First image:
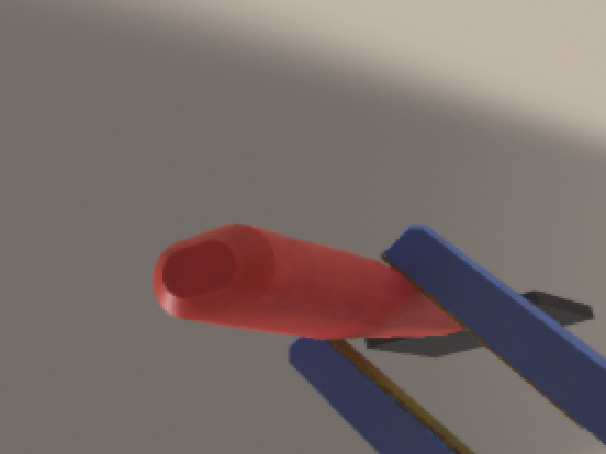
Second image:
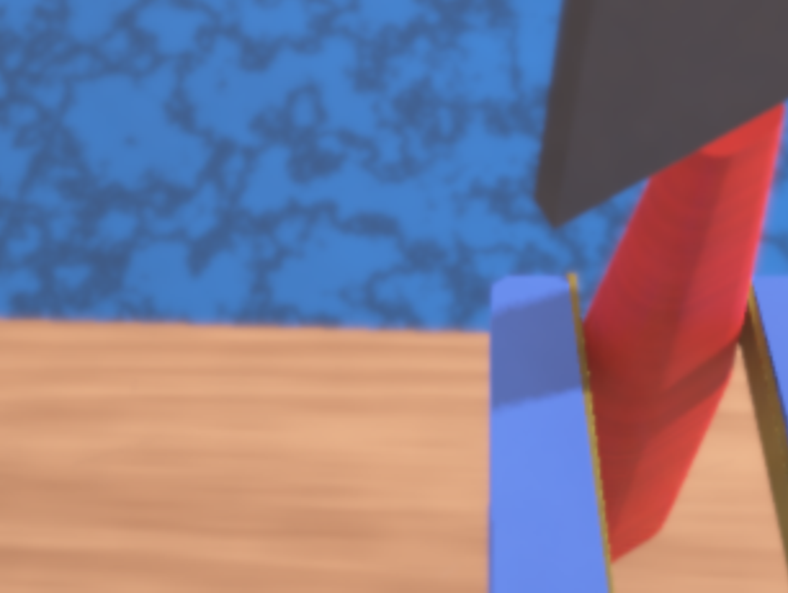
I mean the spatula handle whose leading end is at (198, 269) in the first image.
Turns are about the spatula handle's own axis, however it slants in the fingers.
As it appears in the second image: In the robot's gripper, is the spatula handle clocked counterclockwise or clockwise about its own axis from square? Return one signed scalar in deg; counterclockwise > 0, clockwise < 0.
30
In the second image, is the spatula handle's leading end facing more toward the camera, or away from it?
Away
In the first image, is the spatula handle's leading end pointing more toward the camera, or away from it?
Toward
